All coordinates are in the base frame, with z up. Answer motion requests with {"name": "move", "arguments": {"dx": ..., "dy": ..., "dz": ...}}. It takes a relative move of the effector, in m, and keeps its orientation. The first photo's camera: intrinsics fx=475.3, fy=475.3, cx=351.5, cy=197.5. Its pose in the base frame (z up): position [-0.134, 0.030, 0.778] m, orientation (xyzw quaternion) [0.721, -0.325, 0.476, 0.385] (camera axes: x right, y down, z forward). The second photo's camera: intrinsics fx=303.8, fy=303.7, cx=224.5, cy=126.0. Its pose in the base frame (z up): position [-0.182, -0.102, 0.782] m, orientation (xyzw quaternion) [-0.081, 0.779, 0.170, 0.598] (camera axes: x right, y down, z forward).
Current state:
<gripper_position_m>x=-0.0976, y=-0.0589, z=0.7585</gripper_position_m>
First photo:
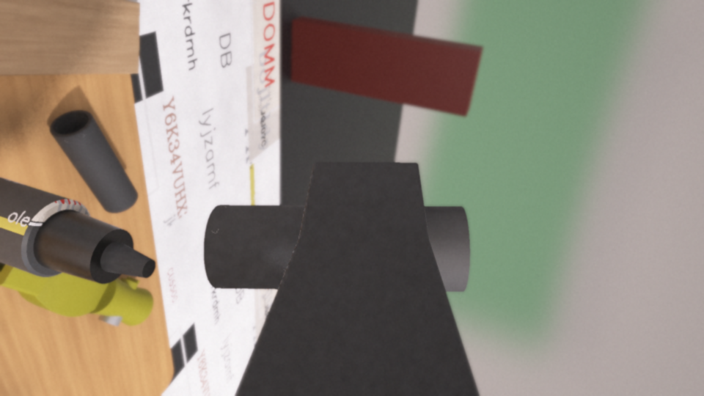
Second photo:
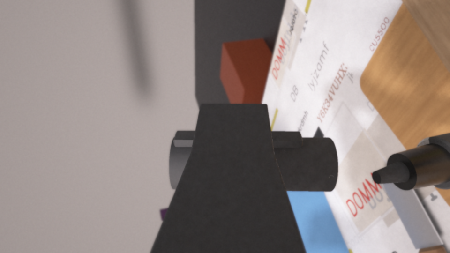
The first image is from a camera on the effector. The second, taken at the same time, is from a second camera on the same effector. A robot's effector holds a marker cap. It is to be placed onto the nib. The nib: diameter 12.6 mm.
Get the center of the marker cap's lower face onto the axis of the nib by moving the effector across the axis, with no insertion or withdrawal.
{"name": "move", "arguments": {"dx": -0.0089, "dy": 0.0021, "dz": 0.0000}}
